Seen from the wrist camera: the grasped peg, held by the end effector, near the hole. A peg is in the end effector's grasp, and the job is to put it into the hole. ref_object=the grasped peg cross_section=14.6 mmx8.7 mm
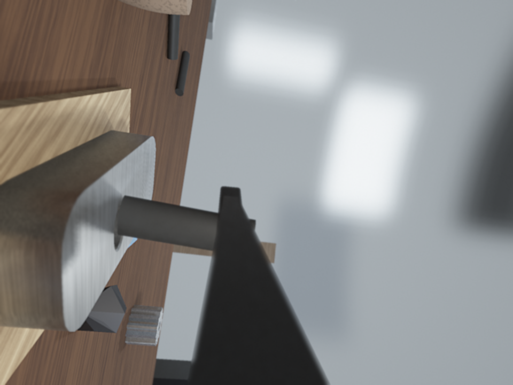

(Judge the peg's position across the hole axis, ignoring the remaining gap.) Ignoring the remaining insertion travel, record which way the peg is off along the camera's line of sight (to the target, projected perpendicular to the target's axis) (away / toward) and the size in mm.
Toward, 2 mm

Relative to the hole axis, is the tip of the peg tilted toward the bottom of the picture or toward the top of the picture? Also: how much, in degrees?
3.3° up

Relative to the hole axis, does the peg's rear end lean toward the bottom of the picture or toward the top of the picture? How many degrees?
3.3° down

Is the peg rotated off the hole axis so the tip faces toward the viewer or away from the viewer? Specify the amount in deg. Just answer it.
1.7° toward

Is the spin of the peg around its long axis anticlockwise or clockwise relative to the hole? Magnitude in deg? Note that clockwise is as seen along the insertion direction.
1.1° clockwise

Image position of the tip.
(121, 215)

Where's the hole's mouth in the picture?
(119, 227)

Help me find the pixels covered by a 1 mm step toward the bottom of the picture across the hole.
2.9

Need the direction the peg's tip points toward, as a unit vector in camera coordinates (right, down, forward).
[-0.97, -0.20, -0.15]

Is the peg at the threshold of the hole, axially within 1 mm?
Yes

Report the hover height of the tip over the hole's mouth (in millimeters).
1

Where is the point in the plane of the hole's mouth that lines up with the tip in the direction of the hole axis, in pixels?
(120, 215)

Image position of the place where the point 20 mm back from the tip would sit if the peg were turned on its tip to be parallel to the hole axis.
(181, 222)

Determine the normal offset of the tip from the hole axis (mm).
5
